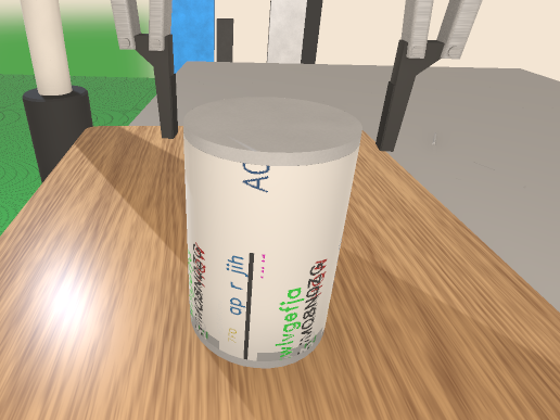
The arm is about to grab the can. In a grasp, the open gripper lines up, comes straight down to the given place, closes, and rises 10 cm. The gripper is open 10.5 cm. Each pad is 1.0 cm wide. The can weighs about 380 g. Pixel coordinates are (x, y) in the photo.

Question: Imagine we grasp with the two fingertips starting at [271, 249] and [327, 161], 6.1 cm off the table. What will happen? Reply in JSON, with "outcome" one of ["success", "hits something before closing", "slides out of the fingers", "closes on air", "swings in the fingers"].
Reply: {"outcome": "hits something before closing"}
